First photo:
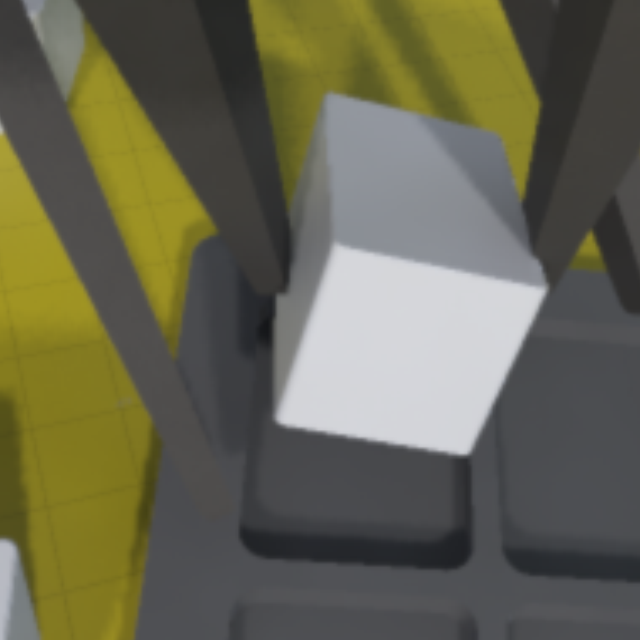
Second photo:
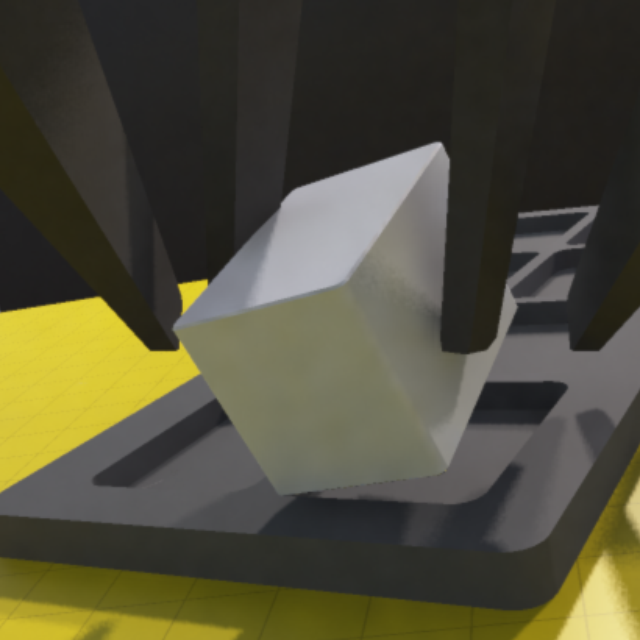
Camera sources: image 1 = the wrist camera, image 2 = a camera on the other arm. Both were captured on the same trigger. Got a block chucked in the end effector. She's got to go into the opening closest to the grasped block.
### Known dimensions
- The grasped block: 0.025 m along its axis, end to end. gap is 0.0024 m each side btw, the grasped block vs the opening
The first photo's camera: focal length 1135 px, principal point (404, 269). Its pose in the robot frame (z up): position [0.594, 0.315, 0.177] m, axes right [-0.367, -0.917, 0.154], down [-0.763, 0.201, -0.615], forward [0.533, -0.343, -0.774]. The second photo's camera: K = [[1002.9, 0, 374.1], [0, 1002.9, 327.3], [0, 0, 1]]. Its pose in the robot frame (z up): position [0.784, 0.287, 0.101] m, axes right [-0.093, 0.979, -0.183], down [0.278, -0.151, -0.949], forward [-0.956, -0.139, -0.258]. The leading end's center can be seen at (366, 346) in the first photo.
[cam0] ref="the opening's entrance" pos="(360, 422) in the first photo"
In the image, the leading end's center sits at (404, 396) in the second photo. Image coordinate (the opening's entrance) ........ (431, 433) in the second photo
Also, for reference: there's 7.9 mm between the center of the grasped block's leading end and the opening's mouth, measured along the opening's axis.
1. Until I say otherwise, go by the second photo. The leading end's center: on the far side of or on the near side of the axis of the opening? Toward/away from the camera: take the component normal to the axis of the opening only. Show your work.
The second photo: leading end at (404, 396), opening at (431, 433)
The first photo: leading end at (366, 346), opening at (360, 422)
Let g be the gap along the axis, d the offset away from the second photo's camera, and s the offset to the right in the second photo
s ≈ -2.6 mm
In the second photo it looks 5.2 mm out along the axis: 0.93 g + 0.37 d = 5.2
In the first photo it looks 9.3 mm out along the axis: 0.52 g - 0.66 d - 0.54 s = 9.3
Solving: g = 7.9 mm, d = -5.8 mm
Final answer: near side
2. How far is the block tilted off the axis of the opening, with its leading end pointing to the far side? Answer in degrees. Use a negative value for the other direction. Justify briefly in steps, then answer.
If it were straight, the block would be seen about 71° from end-on
It's seen about 62° from end-on
Its back end leans 71 - 62 = 9° to the near side, so its leading end points to the far side
Final answer: 9
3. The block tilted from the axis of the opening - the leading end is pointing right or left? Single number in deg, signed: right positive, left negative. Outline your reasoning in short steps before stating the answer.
Leading end at (404, 396)
20 mm back along its center line: (332, 265)
If it were straight, that would be at (375, 243)
The difference has a component of 44.9 px left
At about 8.33 px/mm, that's 44.9 / 8.33 = 5.4 mm
Its back end leans asin(5.4 / 20) = 16° that way, so its leading end points right
Final answer: 16
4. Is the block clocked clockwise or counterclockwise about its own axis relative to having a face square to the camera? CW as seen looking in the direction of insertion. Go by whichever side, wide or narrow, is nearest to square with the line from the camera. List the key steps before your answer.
Across its leading end, its midline runs from (328, 410) to (487, 381)
Square to the camera, that would run from (322, 441) to (486, 351)
So it's rolled about 35° clockwise
Final answer: clockwise
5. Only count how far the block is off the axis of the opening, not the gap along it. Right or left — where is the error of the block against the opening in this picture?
Left
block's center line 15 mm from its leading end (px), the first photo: (401, 252)
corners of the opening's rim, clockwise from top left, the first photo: (261, 292), (464, 310), (475, 572), (236, 556)
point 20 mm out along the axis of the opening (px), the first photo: (382, 333)
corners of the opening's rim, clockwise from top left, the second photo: (266, 494), (399, 383), (574, 380), (476, 505)
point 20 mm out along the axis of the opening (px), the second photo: (405, 290)
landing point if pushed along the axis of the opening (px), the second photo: (415, 453)
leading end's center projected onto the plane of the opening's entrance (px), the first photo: (358, 380)
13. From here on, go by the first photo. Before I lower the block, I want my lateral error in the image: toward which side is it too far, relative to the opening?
The left.
